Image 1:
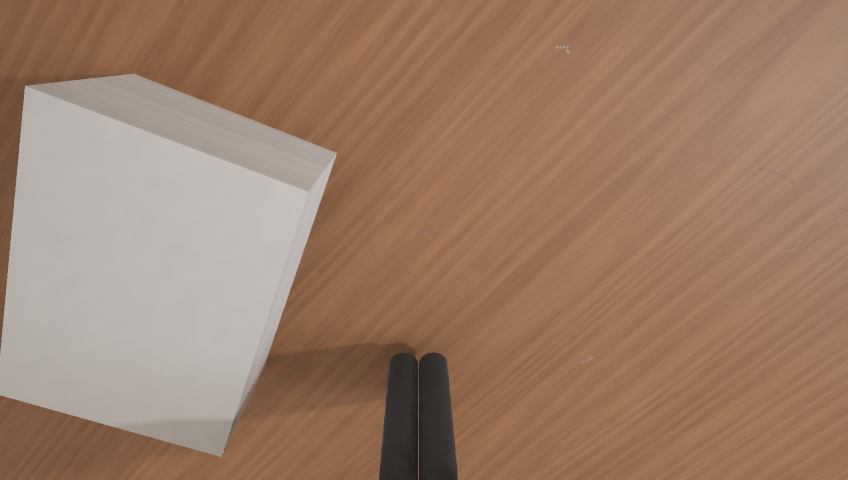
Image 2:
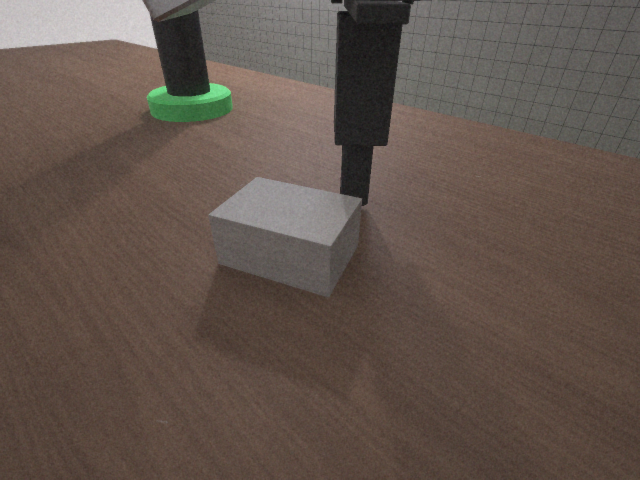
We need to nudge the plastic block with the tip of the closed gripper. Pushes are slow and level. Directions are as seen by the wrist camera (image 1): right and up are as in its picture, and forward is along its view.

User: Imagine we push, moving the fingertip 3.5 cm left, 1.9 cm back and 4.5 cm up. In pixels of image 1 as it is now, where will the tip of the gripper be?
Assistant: (257, 199)

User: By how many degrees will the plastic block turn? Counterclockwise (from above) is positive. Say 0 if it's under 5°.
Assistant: 32

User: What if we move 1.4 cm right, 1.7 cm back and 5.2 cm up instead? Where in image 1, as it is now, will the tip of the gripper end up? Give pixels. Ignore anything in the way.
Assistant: (479, 165)
